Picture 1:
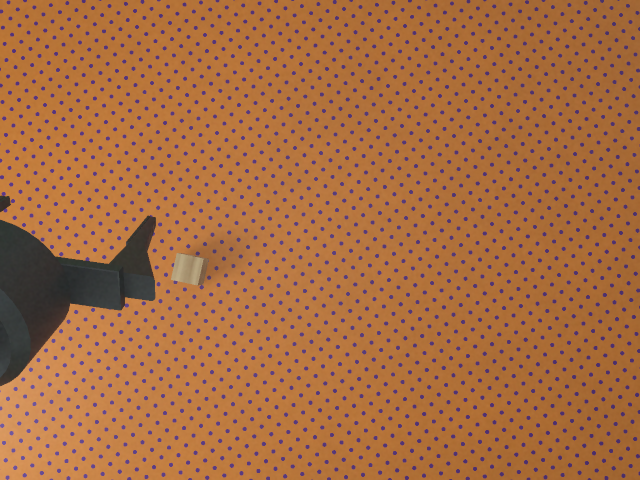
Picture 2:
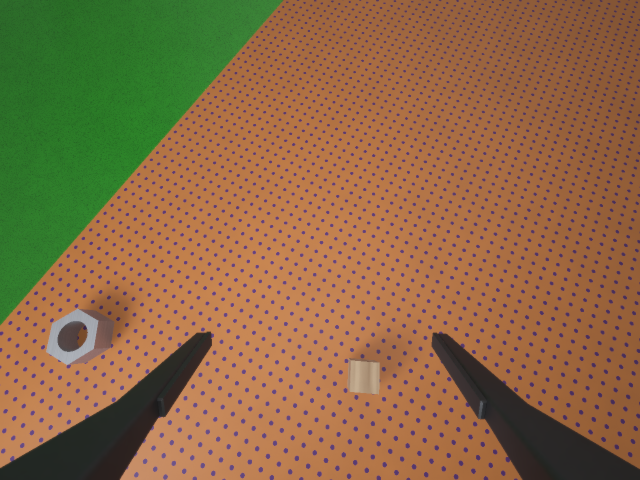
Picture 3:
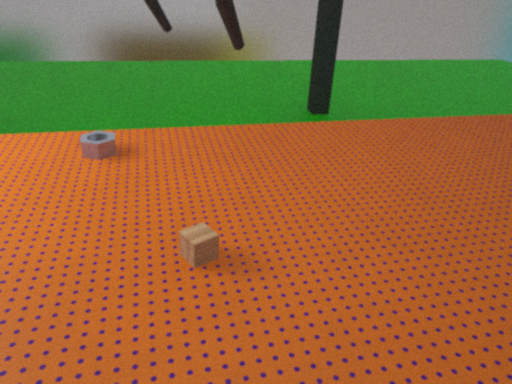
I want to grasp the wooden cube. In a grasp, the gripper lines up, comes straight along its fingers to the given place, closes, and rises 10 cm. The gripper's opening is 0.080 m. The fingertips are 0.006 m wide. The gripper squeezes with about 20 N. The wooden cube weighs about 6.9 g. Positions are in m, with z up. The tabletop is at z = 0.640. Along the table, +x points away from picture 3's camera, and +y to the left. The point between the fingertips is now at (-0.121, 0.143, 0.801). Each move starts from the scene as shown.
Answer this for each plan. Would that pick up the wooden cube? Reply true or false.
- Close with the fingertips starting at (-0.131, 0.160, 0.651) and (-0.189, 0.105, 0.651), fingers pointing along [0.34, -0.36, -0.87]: true
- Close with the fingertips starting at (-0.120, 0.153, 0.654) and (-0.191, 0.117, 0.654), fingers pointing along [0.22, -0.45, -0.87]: true
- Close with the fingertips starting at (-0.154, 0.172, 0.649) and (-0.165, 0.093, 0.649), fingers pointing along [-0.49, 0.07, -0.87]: false
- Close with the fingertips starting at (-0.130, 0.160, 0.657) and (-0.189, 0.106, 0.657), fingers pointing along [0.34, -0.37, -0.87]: true
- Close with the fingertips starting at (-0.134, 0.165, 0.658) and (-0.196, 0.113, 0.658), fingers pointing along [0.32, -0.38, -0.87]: true
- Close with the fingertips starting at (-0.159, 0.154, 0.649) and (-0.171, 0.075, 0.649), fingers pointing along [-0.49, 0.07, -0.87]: false
